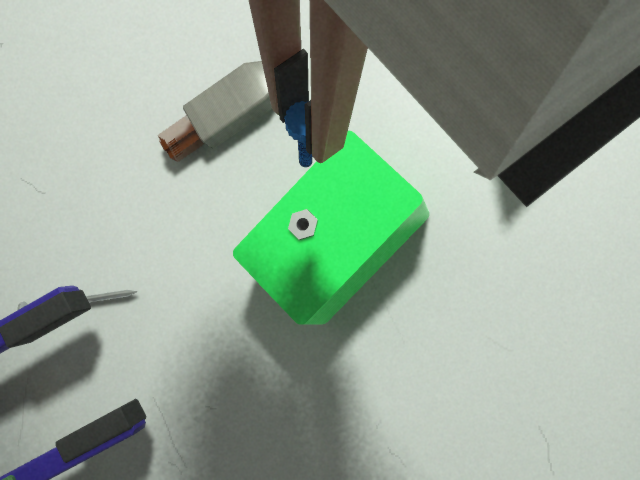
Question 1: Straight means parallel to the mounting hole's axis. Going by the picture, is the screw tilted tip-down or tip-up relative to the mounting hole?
tip-down
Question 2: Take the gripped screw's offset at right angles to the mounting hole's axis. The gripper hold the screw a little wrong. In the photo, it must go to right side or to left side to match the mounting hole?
Left side
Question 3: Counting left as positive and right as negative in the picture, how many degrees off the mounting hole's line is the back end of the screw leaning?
-13.3°
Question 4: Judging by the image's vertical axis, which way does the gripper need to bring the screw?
Down
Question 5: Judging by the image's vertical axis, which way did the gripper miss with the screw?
Up
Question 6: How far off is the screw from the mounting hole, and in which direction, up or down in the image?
12.8 mm up
